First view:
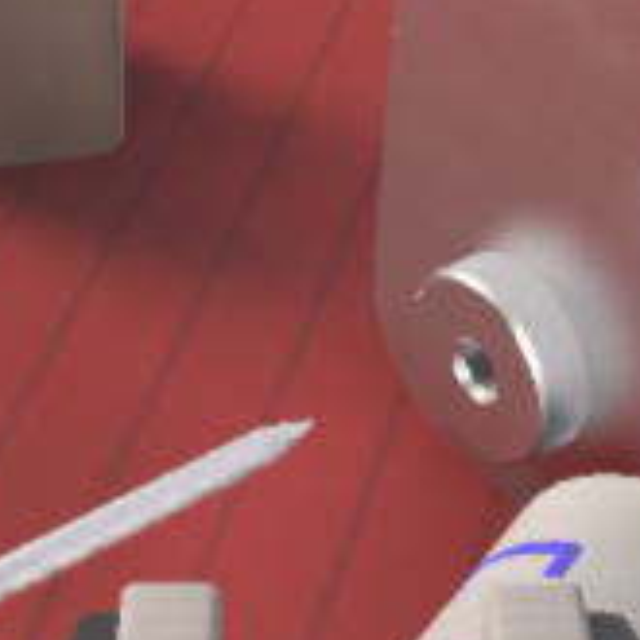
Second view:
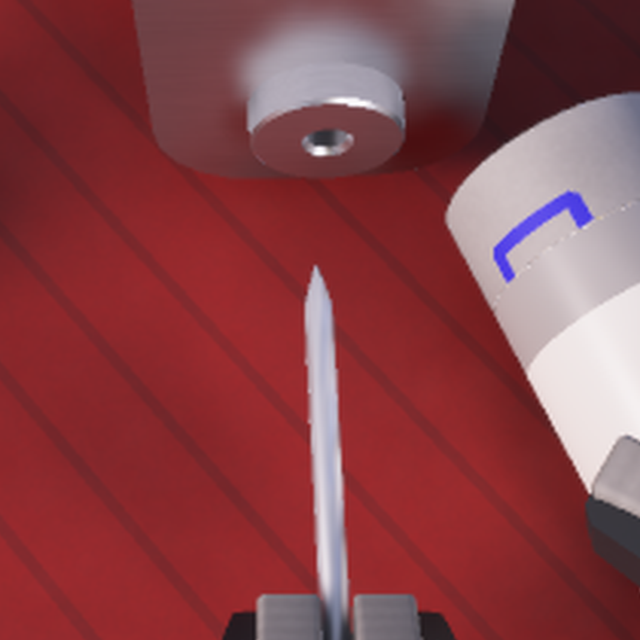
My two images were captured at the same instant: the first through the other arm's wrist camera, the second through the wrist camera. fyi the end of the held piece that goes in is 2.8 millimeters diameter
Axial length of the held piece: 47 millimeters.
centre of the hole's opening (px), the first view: [474, 370]
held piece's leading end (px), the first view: [311, 423]
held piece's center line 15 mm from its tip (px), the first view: [144, 507]
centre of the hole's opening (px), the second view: [327, 142]
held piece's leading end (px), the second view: [316, 267]
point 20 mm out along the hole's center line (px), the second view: [338, 318]
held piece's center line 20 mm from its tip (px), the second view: [326, 459]
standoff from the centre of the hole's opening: 14 mm
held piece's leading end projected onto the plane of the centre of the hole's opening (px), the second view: [309, 142]
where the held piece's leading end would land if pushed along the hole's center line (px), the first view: [459, 353]

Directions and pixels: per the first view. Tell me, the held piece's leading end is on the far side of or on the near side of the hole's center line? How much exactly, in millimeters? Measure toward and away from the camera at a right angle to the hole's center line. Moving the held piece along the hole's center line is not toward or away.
1 mm to the far side

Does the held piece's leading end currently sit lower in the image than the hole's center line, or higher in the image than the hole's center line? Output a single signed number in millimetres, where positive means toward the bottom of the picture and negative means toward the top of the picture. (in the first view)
-2

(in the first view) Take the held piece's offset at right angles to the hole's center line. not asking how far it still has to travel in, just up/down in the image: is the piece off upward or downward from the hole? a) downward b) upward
b

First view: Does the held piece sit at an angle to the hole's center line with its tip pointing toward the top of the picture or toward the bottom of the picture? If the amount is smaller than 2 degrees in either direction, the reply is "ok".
ok

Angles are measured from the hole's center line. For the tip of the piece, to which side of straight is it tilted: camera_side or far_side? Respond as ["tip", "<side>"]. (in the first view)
["tip", "camera_side"]

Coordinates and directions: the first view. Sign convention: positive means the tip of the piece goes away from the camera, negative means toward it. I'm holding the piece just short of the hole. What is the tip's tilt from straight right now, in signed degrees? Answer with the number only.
-2
